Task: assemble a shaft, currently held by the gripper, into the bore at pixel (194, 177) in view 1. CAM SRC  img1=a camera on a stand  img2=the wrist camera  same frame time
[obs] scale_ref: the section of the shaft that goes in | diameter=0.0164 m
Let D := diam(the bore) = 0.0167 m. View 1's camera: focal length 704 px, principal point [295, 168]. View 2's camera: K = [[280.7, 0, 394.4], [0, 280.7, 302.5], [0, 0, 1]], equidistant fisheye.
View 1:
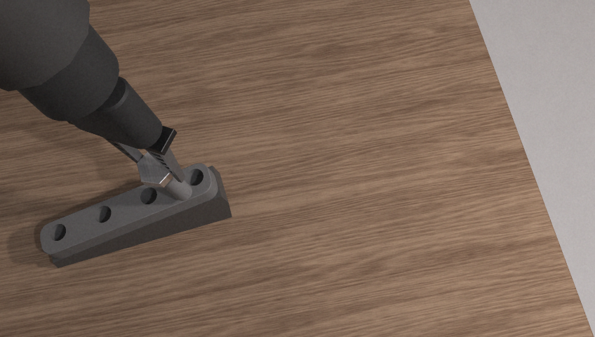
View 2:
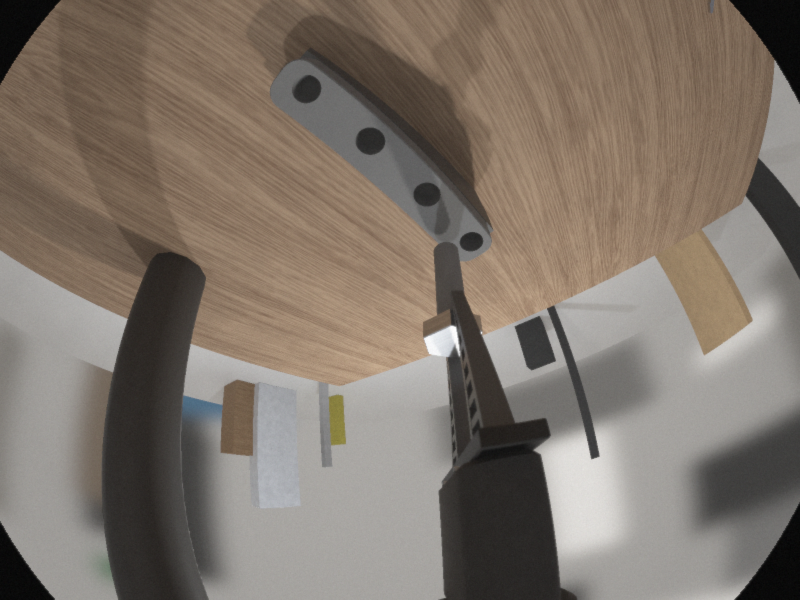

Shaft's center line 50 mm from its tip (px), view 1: [164, 174]
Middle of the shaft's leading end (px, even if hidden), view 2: [445, 249]
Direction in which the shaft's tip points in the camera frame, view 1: [0.19, 0.34, 0.92]
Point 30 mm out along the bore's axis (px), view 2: [478, 271]
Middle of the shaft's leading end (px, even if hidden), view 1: [184, 192]
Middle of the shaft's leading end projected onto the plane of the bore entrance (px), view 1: [187, 195]
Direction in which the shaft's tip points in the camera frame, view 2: [0.06, -0.78, 0.62]
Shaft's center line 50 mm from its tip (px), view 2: [451, 309]
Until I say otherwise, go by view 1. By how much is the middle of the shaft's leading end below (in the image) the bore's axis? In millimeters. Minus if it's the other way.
+17.4
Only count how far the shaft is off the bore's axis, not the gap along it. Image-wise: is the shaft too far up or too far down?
Too far down
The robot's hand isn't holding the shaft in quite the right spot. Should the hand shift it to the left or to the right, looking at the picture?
It should shift it to the right.
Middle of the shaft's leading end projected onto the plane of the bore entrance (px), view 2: [444, 242]
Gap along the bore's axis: 7.8 mm
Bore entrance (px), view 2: [471, 241]
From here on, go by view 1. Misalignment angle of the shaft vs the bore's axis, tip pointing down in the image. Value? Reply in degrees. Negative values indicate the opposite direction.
-1
